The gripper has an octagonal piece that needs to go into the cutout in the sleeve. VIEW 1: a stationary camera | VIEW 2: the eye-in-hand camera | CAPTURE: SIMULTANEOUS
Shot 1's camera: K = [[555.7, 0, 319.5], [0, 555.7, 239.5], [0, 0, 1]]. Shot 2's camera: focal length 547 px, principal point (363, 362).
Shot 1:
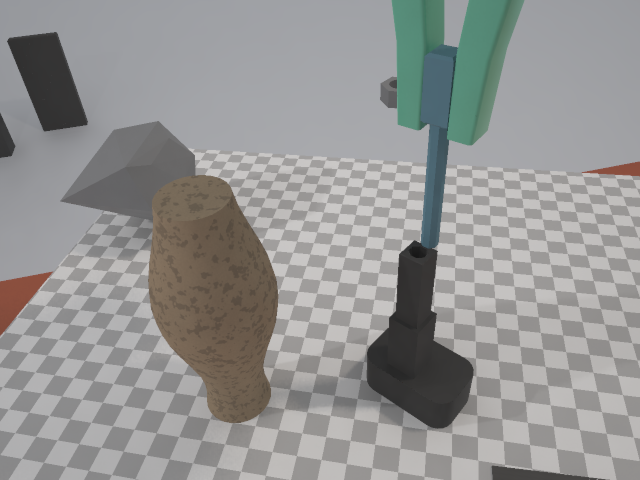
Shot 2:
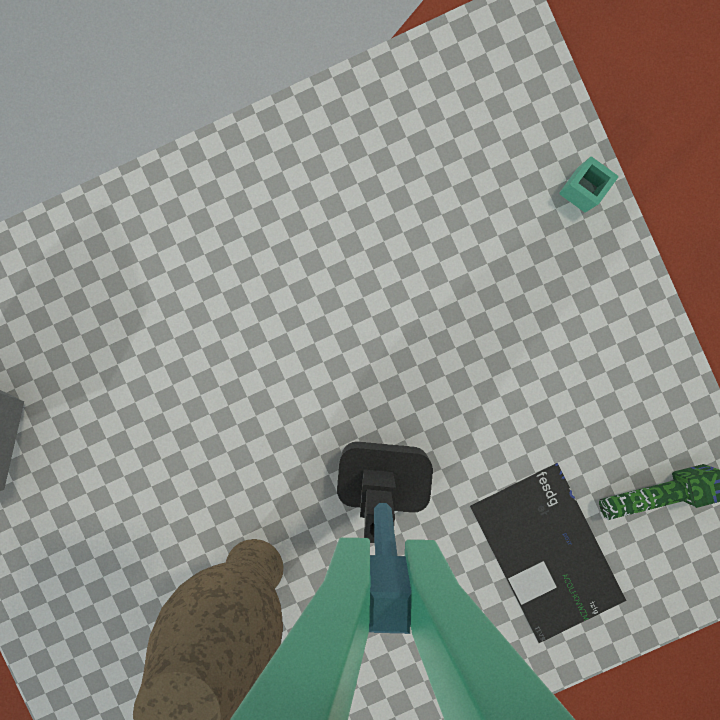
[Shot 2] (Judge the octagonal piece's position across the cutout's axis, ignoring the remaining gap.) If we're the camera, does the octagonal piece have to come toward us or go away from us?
away from us
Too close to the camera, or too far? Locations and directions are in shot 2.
Too close.
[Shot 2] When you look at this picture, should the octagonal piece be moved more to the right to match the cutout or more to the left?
left
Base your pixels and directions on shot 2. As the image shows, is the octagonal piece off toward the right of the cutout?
Yes
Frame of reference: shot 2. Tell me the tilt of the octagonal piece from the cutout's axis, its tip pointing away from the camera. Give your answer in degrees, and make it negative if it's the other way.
-0.9
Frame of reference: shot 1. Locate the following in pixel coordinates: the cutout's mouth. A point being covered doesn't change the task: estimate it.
(418, 251)
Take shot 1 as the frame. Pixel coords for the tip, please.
(429, 242)
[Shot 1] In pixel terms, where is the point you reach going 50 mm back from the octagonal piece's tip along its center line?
(439, 135)
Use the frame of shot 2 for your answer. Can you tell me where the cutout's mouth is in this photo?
(379, 529)
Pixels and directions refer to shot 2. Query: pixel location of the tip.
(382, 511)
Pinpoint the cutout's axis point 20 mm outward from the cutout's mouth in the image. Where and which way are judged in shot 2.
(380, 548)
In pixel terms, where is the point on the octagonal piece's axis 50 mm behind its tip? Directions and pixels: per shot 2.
(386, 563)
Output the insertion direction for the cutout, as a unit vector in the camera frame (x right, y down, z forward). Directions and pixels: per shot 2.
[0.01, -0.02, 1.00]
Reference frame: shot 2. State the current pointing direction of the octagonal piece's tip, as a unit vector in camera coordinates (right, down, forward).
[0.01, -0.04, 1.00]
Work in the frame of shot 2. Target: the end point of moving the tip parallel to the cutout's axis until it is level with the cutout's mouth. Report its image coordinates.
(382, 511)
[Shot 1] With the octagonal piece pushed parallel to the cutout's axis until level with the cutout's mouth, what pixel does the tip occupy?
(429, 243)
